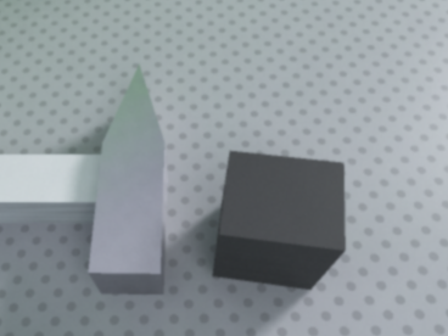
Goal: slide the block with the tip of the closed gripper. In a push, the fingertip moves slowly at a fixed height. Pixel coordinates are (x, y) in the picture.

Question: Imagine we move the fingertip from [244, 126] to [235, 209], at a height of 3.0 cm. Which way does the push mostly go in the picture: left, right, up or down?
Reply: down

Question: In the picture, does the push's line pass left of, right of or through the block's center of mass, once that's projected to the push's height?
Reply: Left of it

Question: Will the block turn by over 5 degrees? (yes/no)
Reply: yes
